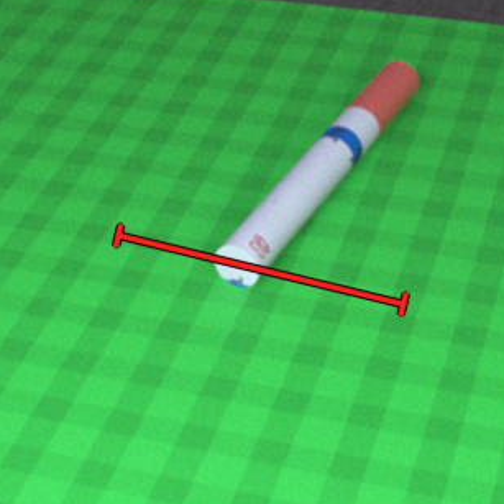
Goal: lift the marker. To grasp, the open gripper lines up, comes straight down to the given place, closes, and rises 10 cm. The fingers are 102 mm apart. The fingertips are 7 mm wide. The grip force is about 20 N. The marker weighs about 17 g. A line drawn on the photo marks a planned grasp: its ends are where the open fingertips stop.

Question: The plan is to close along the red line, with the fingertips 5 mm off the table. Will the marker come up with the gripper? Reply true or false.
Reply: true
